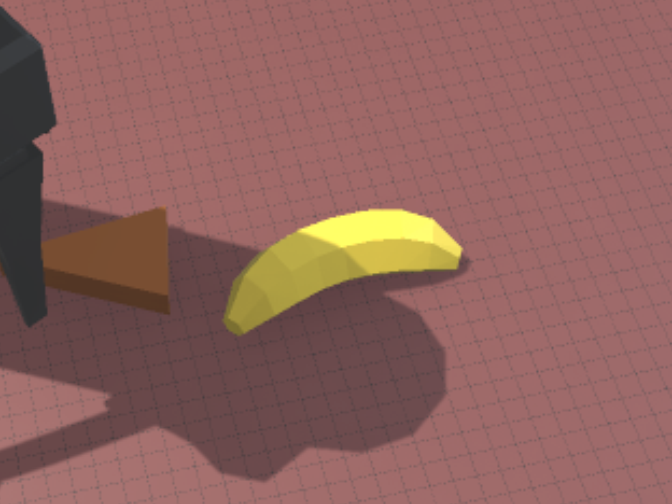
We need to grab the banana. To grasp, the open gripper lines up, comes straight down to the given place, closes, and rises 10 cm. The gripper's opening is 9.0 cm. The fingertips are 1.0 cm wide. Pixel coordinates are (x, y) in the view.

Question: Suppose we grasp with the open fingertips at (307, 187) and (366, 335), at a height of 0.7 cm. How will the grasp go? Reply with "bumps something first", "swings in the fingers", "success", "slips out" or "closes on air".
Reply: success
